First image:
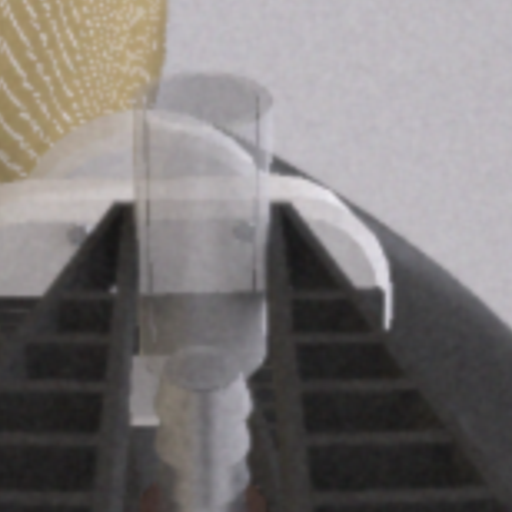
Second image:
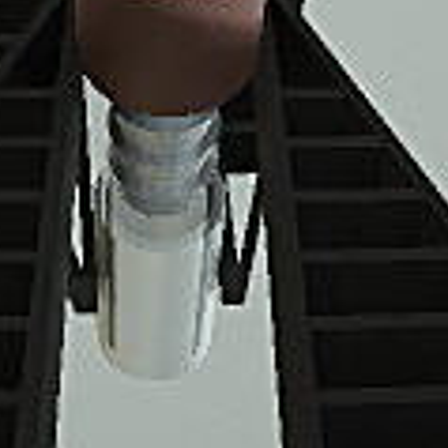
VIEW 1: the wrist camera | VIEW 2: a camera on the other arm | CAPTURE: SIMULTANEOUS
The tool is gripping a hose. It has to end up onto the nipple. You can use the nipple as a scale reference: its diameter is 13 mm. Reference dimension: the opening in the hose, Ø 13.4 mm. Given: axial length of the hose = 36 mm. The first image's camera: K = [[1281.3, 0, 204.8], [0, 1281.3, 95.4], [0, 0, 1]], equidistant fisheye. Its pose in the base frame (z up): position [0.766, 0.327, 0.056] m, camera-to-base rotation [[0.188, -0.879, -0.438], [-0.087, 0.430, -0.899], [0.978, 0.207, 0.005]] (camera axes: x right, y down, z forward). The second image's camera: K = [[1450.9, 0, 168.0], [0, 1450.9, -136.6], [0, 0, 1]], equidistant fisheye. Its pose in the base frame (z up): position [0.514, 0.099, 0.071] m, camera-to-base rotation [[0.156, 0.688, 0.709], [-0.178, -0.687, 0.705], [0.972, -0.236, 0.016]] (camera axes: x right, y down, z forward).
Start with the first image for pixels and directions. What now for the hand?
It's lined up and straight, so push it straight on.
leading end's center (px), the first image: x=202, y=351
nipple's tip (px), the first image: x=202, y=368
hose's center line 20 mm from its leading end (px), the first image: x=201, y=220
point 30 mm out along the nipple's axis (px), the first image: x=201, y=168
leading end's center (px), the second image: x=160, y=194
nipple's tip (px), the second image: x=160, y=181
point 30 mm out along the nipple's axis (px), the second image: x=155, y=300
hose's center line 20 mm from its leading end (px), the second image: x=156, y=274
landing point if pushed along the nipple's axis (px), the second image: x=160, y=181
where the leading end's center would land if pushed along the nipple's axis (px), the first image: x=202, y=368
